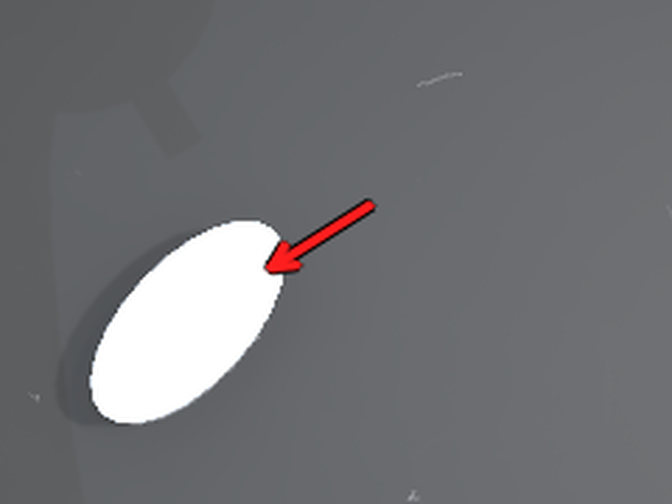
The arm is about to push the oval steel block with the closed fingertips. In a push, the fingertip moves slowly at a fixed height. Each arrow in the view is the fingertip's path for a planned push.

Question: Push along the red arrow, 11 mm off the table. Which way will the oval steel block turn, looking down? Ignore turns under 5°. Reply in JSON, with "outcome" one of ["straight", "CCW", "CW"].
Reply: {"outcome": "straight"}
